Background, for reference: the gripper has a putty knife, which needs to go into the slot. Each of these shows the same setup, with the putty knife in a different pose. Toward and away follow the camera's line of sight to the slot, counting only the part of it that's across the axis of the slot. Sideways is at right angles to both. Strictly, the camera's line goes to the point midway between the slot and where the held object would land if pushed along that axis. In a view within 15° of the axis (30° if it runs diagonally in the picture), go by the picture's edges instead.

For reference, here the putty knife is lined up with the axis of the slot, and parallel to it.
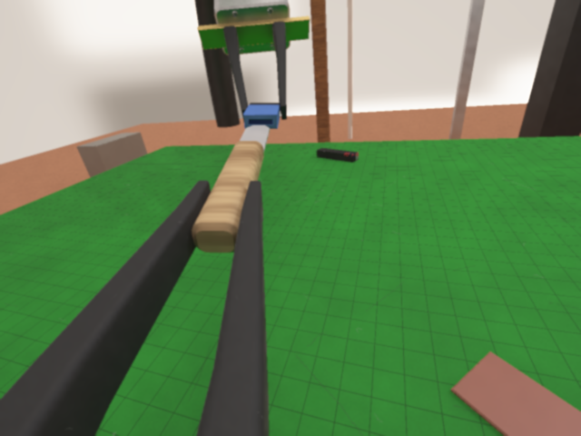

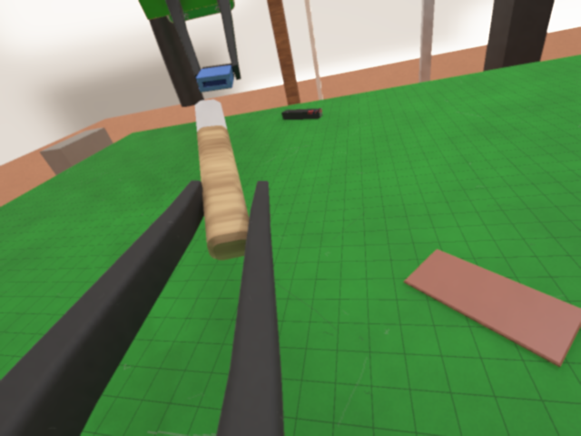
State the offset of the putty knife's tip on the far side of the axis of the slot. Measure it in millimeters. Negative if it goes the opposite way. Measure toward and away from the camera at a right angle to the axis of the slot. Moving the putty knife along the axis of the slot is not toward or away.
2
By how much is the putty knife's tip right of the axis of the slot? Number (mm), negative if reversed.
0
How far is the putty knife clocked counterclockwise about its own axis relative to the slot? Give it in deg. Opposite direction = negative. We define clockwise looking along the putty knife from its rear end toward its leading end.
-6
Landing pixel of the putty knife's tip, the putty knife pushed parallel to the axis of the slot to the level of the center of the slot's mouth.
[213, 85]
